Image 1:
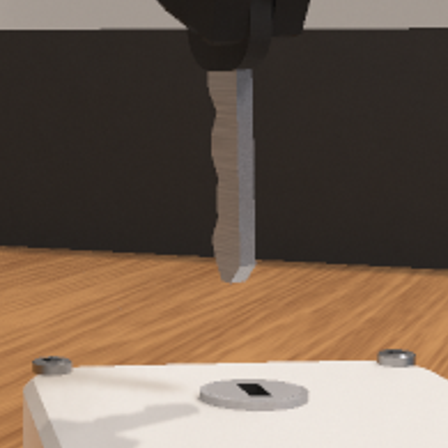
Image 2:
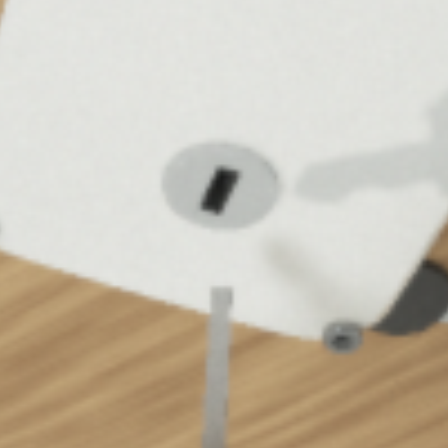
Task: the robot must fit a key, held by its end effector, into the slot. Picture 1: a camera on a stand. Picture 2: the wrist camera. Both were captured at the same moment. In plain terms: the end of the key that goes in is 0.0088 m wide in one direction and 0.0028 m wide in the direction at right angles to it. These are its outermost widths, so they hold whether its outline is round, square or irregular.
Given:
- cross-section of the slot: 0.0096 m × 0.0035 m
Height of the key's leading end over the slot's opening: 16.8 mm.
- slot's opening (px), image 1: (254, 390)
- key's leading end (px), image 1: (233, 281)
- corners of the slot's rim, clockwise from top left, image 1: (236, 384), (257, 383), (272, 396), (250, 397)
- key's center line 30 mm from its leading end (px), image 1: (229, 89)
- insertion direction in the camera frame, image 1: [-0.01, 1.00, 0.09]
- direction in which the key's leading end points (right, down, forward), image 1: [0.03, 0.99, 0.13]
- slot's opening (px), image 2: (219, 190)
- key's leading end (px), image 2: (222, 292)
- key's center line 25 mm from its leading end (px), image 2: (215, 435)
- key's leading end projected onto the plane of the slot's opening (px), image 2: (232, 208)
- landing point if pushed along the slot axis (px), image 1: (231, 386)

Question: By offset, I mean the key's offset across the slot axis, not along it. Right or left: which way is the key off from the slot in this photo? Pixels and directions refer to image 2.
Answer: It's off to the right.

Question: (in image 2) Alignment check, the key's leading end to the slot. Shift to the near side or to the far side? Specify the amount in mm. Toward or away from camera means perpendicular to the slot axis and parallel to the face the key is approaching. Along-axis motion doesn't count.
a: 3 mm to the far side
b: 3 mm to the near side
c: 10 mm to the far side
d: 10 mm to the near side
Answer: b

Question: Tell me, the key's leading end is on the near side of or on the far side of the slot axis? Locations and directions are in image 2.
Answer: far side

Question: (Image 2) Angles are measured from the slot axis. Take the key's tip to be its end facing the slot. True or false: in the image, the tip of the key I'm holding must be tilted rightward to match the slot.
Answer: True

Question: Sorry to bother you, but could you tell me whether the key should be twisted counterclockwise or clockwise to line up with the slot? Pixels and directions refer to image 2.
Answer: Clockwise

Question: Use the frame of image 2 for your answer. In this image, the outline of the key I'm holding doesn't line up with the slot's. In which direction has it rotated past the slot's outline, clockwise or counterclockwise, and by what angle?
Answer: Counterclockwise, 18.0°.

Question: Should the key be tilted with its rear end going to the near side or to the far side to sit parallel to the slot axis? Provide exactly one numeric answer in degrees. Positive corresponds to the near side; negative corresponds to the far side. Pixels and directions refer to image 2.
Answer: -1.2

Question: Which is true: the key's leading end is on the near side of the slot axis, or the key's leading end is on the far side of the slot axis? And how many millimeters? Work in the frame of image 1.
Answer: far side, 2 mm

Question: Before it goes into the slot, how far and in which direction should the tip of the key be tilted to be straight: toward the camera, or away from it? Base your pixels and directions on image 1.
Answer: 2.4° toward the camera
